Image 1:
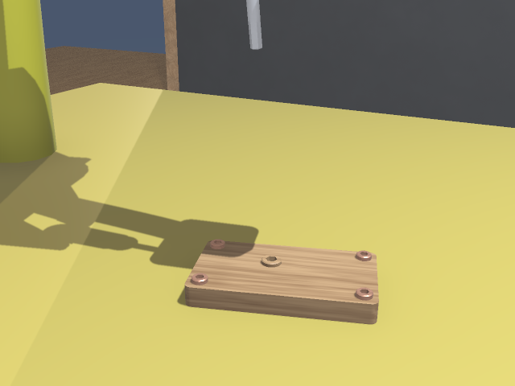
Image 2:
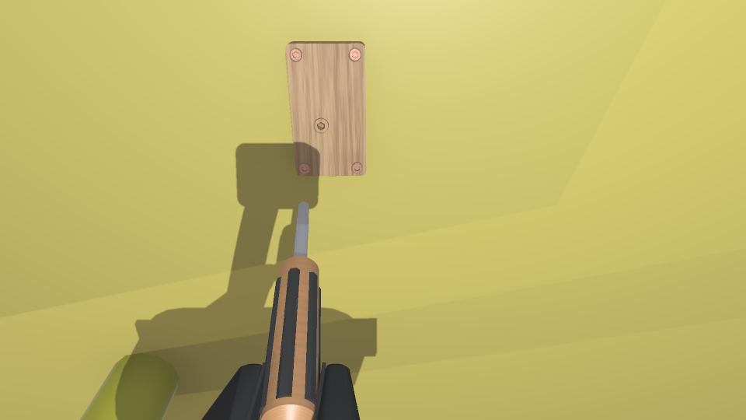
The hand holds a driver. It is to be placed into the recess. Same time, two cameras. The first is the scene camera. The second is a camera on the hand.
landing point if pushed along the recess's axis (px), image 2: (320, 137)
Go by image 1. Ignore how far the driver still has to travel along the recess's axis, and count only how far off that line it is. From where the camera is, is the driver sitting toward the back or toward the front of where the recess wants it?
back
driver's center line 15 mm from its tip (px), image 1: (253, 6)
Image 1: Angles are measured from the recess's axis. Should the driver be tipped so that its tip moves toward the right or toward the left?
Its tip should move toward the left.
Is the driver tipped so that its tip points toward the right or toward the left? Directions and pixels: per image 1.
Its tip points toward the right.
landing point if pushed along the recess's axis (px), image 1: (255, 256)
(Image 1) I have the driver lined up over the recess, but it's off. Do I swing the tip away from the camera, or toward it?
Toward the camera.
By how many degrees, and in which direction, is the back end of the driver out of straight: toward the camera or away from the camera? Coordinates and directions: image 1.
3.5°, toward the camera
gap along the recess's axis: 0.0879 m
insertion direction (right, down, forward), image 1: [0.00, 0.93, 0.37]
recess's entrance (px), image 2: (321, 126)
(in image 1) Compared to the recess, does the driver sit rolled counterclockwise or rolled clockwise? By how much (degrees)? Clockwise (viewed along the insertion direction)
Can't tell exactly from this view: somewhere between 14.0 deg clockwise and 16.0 deg counterclockwise. I'd look again from closer, or from another side.
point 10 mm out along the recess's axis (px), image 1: (271, 237)
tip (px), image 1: (256, 48)
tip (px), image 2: (303, 205)
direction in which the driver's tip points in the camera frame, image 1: [0.08, 0.90, 0.42]
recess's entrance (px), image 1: (271, 258)
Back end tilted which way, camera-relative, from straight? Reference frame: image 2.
Away from the camera.
